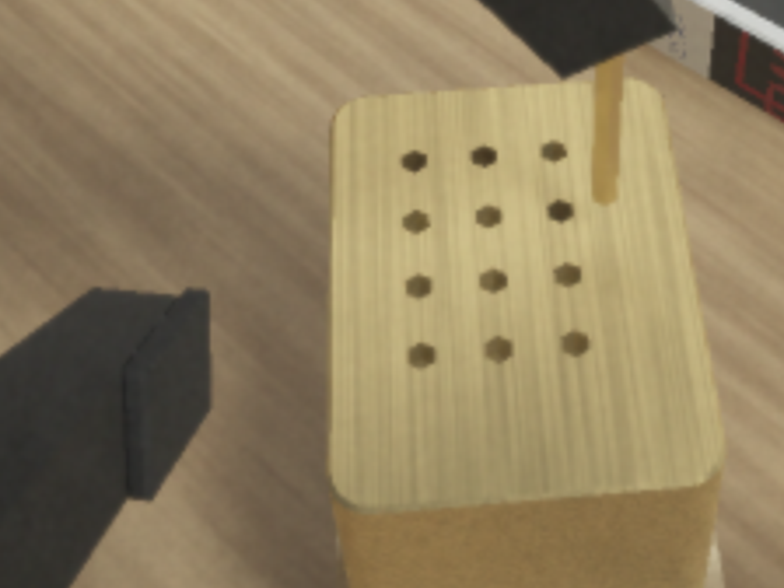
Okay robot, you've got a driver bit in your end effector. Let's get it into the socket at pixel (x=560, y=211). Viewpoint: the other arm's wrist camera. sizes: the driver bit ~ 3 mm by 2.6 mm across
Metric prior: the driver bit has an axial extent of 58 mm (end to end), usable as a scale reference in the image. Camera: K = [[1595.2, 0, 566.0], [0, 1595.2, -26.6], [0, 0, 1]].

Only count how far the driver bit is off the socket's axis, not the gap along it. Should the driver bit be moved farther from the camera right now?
Yes

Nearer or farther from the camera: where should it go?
farther

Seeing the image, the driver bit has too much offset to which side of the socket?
The right

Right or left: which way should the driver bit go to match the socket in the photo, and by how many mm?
Left, 5 mm
